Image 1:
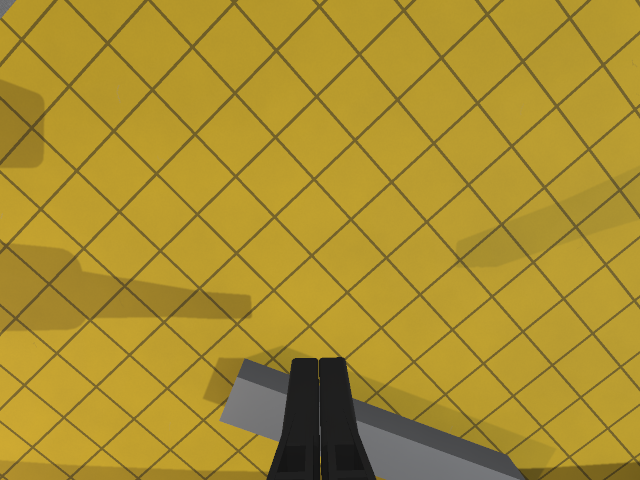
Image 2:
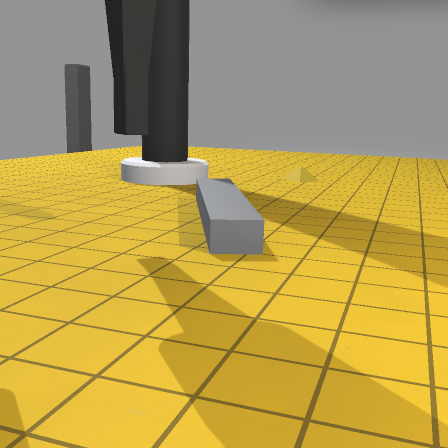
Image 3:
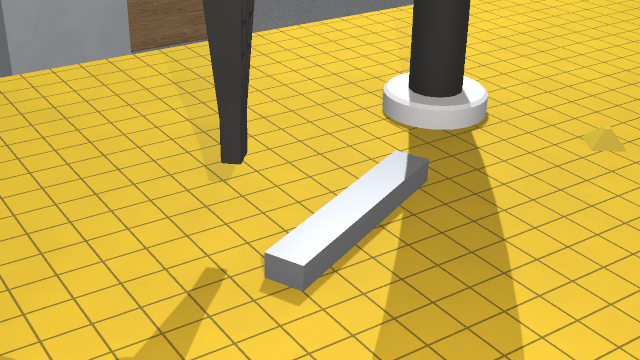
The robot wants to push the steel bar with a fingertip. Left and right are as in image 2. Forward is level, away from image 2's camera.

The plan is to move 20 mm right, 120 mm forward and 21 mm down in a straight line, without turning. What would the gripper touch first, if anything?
Nothing
